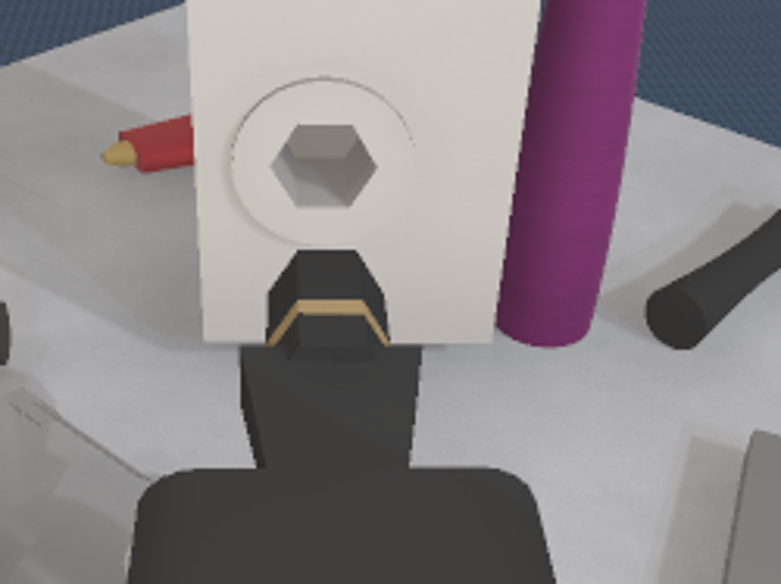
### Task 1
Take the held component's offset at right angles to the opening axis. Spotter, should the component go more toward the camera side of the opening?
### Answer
No

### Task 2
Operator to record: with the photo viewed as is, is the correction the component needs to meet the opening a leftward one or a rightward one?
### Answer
Rightward

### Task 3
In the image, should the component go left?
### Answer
No
